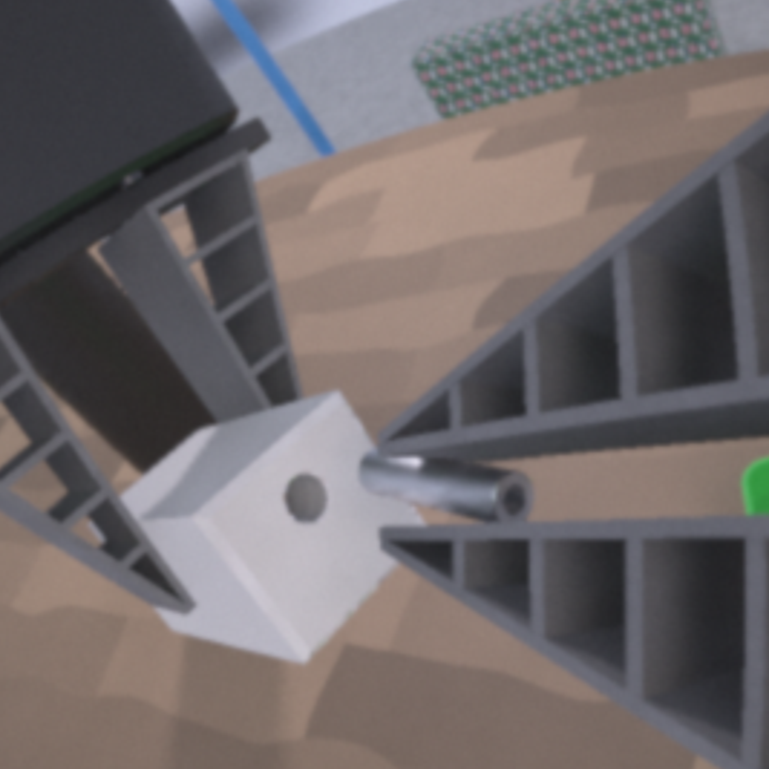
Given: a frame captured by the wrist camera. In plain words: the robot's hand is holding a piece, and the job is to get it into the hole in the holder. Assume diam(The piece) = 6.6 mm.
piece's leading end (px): [378, 471]
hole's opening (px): [307, 498]
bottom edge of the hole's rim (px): [310, 523]
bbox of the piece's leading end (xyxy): [358, 447, 397, 494]
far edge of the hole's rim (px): [328, 495]
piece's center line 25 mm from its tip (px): [499, 496]
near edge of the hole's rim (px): [286, 500]
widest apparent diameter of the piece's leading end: 47 px
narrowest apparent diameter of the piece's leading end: 39 px
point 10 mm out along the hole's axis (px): [343, 495]
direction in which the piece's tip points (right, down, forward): [-0.58, -0.17, 0.80]
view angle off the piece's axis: 35°
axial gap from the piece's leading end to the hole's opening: 16 mm
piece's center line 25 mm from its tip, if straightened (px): [503, 456]
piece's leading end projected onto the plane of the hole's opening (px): [318, 478]
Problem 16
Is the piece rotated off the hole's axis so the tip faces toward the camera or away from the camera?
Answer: away
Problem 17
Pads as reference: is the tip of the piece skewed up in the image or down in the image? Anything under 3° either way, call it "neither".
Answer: up
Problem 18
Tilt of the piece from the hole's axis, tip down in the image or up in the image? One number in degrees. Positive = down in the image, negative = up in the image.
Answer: -11
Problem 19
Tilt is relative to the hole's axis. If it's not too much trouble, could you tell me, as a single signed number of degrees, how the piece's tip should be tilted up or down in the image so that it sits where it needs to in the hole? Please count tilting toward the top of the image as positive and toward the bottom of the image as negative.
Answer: -11°
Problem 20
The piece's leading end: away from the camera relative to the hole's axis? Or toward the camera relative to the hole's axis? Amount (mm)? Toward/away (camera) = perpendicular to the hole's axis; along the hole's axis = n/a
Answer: away, 2 mm
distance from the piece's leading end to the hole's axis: 4 mm
